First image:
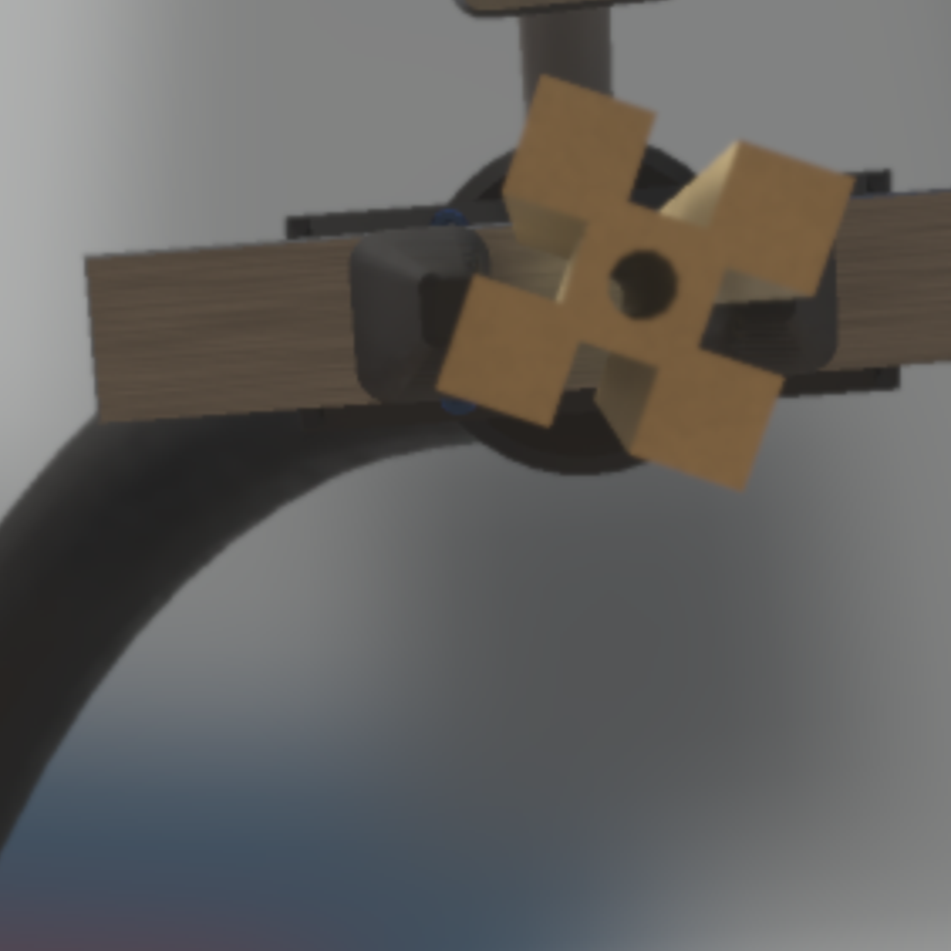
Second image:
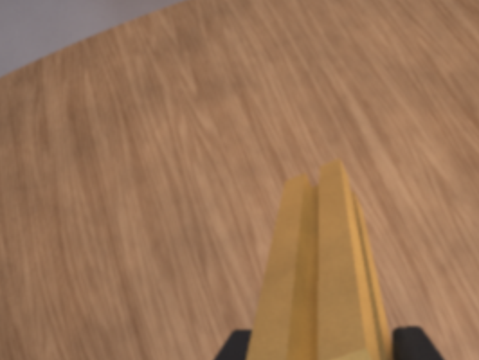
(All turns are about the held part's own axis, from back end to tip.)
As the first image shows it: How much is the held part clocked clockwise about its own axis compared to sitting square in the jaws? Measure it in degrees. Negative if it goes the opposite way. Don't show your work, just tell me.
22
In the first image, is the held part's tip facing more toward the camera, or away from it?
Toward
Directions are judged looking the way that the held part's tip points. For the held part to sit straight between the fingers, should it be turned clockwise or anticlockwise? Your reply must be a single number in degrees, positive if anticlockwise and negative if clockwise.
-22
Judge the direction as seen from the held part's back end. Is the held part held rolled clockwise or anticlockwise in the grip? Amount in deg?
Anticlockwise, 22°
